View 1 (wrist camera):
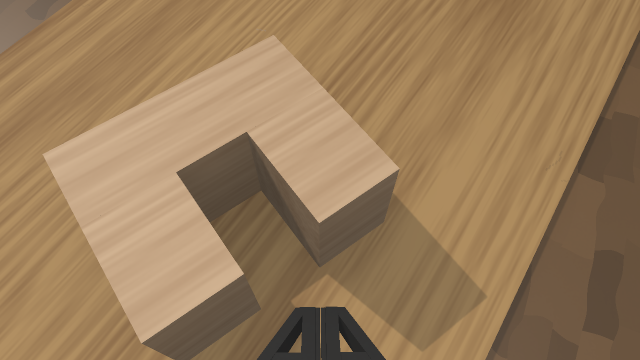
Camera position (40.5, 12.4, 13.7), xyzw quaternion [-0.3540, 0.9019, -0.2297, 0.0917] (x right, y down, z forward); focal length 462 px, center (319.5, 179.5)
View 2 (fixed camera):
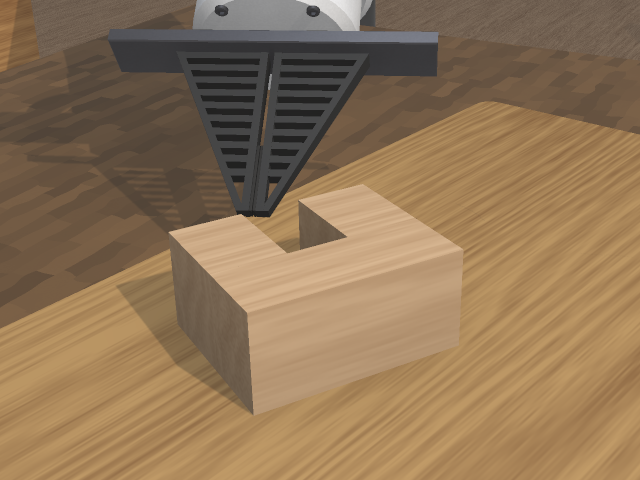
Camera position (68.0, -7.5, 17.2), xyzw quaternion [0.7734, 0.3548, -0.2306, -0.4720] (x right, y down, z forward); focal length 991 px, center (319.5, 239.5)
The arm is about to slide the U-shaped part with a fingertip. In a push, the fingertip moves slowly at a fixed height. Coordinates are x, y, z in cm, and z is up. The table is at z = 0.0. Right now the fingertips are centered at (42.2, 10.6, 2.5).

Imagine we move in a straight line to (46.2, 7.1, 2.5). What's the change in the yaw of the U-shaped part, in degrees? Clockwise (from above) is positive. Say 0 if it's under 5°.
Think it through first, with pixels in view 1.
The push goes from (320, 314) to (301, 129).
In view 1, it goes mostly up.
The center of mass is at (226, 185). Projected to the push's height, it's at (221, 171).
The push's line passes right of the center of mass.
Pushing up, right of the center of mass, turns it counterclockwise.
Answer: -24
